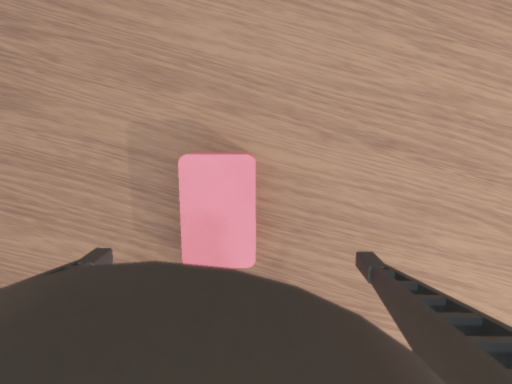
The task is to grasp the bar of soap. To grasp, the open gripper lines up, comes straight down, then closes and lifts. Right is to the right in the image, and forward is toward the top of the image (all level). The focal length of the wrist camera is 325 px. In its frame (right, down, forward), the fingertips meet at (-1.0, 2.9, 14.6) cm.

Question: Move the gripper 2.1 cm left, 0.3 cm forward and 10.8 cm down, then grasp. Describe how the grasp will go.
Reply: The fingers miss it, and close on air.

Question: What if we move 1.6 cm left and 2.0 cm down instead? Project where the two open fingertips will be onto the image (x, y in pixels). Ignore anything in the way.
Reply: (100, 241) and (313, 244)

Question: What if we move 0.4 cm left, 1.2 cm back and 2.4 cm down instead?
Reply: (126, 260) and (333, 262)
